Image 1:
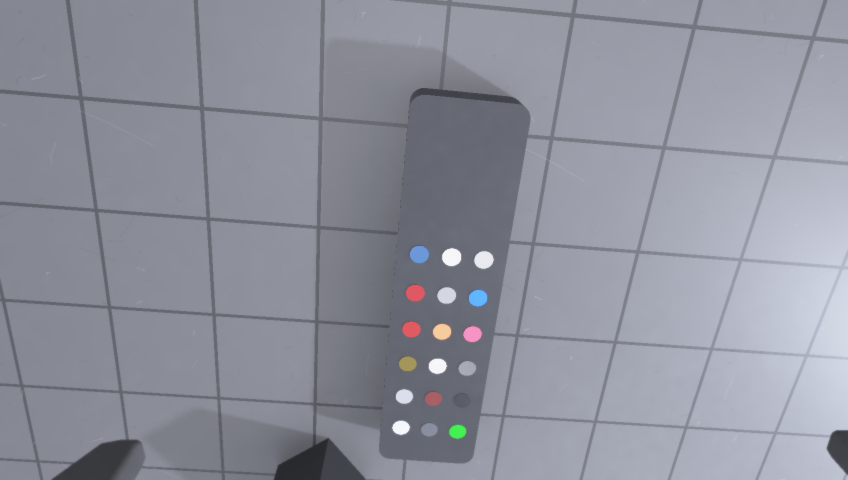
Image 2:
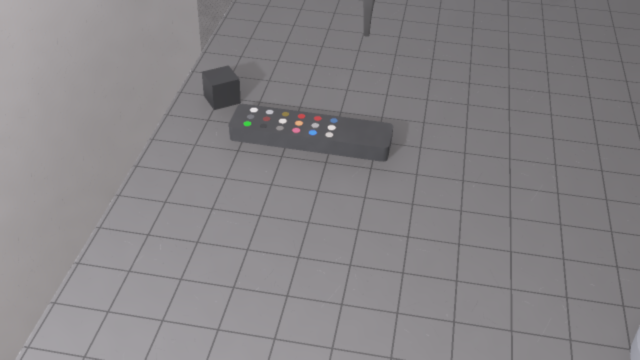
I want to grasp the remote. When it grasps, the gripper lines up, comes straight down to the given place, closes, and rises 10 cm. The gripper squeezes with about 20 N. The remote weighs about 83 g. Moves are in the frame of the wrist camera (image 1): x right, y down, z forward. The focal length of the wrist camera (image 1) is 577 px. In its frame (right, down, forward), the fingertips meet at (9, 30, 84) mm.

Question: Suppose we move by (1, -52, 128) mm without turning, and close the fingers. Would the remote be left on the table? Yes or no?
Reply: No
